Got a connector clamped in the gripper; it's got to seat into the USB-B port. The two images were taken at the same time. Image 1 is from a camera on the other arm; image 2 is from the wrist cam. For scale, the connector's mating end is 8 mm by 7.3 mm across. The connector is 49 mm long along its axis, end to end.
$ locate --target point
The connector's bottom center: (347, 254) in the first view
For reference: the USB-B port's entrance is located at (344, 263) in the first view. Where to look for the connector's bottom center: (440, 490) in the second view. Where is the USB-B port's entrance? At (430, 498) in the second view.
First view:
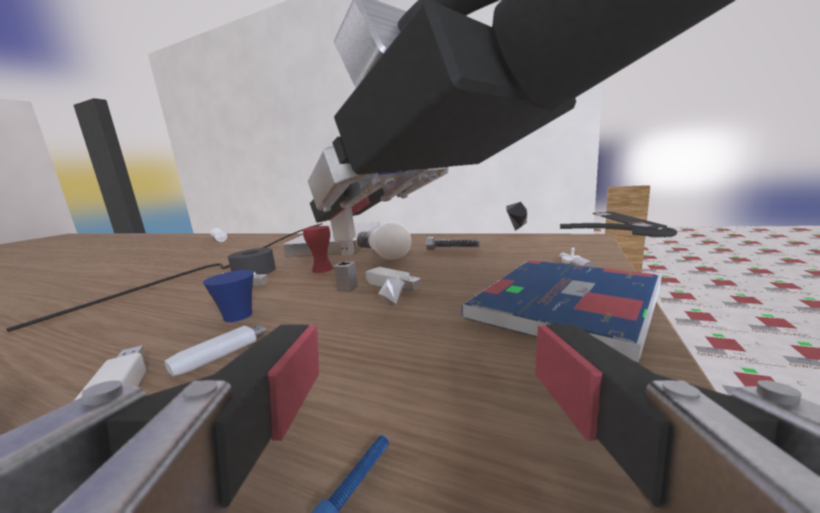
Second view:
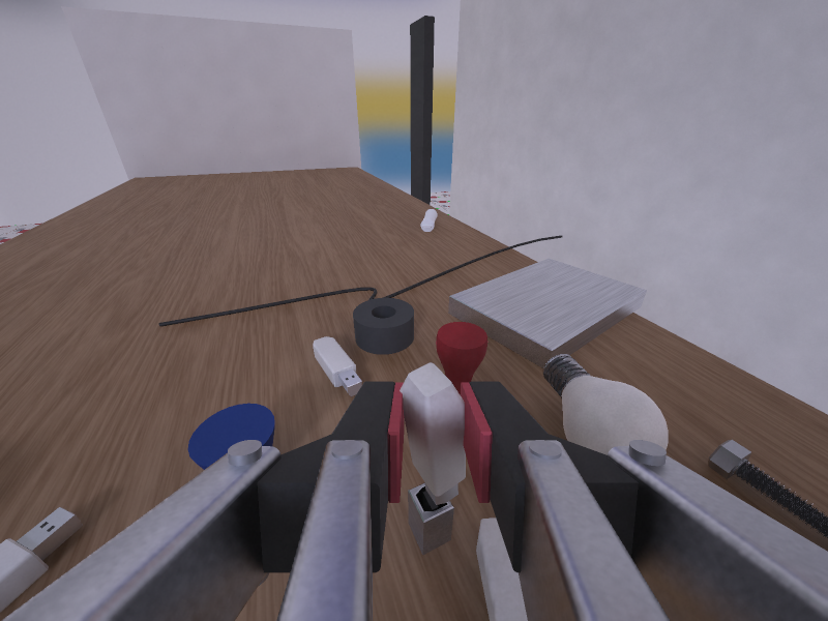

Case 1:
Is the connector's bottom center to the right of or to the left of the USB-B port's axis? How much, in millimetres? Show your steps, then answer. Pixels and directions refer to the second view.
Bottom at (440, 490), USB-B port at (430, 498)
Gap along the axis ≈ 6.9 mm
Pushed straight in, it lands at (439, 503)
Its miss has a component of 9.7 px right
Scale that way ≈ 3.17 px/mm
Offset = 9.7 / 3.17 = 3.1 mm
Answer: right, 3.1 mm
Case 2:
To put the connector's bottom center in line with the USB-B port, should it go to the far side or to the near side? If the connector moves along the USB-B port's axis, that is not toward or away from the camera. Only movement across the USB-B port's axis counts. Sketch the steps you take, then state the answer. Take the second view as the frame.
The second view: bottom at (440, 490), USB-B port at (430, 498)
The first view: bottom at (347, 254), USB-B port at (344, 263)
Let g be the gap along the axis, d the offset away from the second view's camera, and s the offset to the right in the second view
s ≈ 3.0 mm
In the second view it looks 2.2 mm out along the axis: 0.52 g + 0.85 d - 0.02 s = 2.2
In the first view it looks 6.7 mm out along the axis: 0.97 g + 0.23 d + 0.11 s = 6.7
Solving: g = 6.9 mm, d = -1.6 mm
Answer: far side
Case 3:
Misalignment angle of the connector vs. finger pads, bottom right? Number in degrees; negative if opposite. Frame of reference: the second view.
6
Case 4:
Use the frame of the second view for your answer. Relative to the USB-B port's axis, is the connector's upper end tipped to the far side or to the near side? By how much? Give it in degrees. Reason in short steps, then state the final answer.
If it were straight, the connector would be seen about 33° from end-on
It's seen about 27° from end-on
Its upper end leans 33 - 27 = 6° to the near side, so its bottom points to the far side
Answer: near side, 6°
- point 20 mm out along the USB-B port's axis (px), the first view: (340, 236)
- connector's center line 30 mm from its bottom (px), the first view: (340, 213)
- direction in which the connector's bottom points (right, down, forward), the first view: [0.08, 0.92, 0.39]
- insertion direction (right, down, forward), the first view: [0.08, 0.96, 0.26]
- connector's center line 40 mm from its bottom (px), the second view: (431, 404)
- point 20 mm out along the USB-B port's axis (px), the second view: (432, 456)
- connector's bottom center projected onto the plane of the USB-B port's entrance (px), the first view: (349, 263)
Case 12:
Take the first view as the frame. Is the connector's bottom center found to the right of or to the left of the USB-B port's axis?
right
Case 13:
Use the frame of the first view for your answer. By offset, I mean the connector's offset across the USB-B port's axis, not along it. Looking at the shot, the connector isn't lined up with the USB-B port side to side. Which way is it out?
Right
